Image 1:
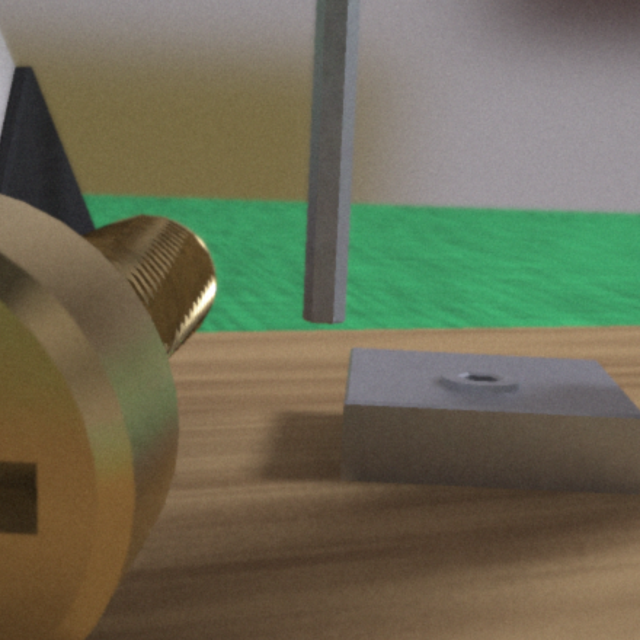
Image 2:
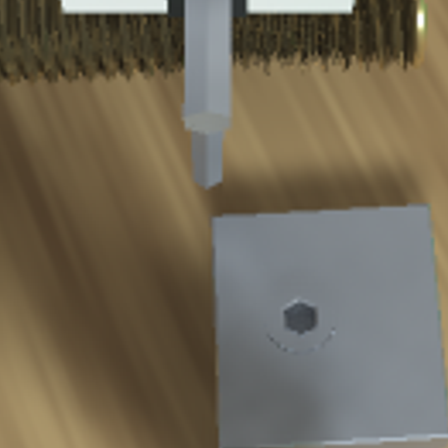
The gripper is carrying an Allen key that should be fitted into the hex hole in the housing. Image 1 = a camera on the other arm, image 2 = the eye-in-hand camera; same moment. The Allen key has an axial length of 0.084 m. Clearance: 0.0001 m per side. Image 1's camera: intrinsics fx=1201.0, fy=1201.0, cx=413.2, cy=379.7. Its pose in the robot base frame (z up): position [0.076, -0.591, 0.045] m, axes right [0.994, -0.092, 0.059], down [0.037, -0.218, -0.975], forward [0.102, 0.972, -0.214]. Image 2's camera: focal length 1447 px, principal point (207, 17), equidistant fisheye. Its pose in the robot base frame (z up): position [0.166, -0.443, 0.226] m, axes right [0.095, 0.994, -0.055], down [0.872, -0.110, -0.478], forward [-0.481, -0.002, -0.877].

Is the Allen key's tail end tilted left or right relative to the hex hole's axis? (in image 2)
Right
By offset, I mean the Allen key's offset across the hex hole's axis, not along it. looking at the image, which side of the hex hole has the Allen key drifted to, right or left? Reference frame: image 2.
left
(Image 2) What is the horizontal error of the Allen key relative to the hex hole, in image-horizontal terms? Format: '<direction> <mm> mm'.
left 12.6 mm
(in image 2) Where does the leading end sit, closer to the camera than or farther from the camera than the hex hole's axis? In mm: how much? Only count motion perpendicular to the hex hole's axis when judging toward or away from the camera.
Farther, 21.4 mm
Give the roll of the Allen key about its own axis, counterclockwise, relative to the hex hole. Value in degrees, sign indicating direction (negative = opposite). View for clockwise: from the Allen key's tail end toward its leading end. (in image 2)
-2
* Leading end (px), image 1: (323, 321)
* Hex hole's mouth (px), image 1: (481, 376)
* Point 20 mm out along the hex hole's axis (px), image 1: (491, 228)
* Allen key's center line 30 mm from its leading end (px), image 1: (335, 69)
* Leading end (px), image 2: (207, 173)
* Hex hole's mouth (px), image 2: (300, 317)
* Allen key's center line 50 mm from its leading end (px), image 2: (207, 16)
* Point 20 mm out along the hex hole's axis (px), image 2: (300, 276)
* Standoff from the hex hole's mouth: 8.6 mm
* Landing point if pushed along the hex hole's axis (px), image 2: (210, 194)
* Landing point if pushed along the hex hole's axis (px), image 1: (320, 390)
